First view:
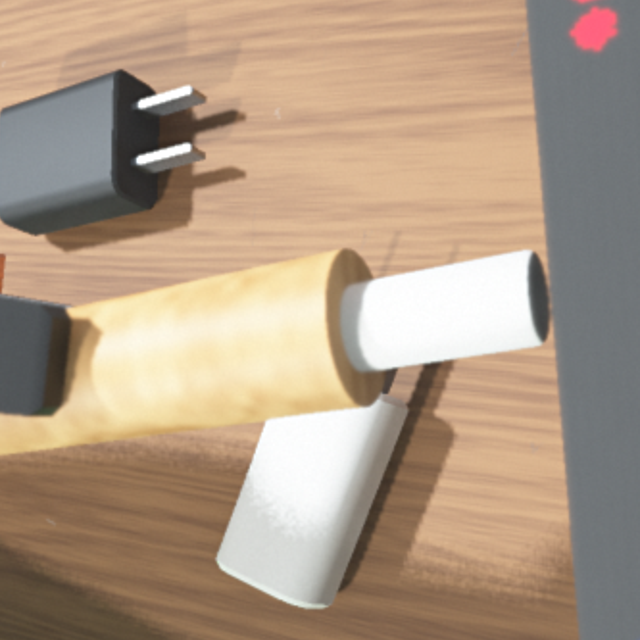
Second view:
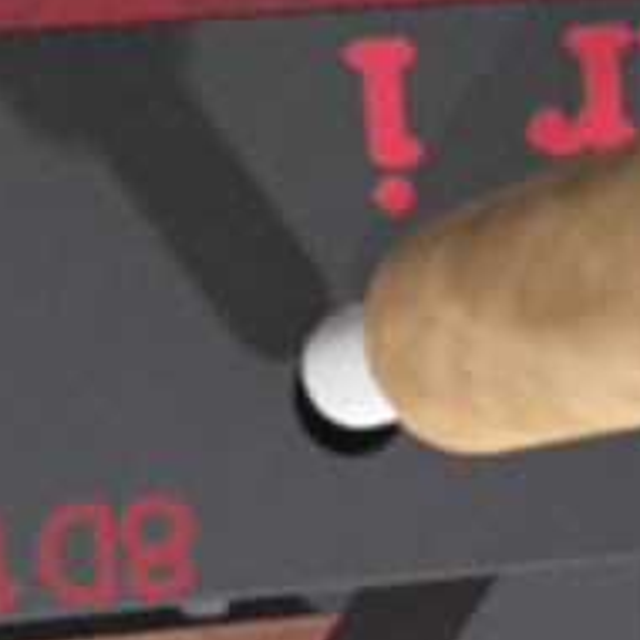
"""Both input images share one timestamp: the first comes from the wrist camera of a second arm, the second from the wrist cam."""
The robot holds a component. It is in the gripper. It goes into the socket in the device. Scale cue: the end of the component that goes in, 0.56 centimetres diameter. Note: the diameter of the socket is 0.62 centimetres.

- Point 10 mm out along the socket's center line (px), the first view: (413, 299)
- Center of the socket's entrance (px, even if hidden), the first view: (586, 267)
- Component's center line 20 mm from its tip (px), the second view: (596, 296)
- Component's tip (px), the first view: (538, 297)
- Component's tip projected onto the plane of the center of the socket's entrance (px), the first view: (592, 288)
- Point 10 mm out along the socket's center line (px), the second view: (453, 368)
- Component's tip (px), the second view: (357, 366)
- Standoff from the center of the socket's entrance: 3.0 mm
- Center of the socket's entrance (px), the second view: (352, 395)
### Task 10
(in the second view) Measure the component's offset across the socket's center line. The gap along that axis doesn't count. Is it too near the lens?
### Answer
Yes
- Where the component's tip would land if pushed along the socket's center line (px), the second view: (330, 374)
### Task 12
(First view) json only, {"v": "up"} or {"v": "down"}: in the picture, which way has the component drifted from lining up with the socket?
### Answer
{"v": "down"}
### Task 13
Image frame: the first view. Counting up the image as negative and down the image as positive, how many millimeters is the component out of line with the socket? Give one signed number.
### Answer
+1.2 mm
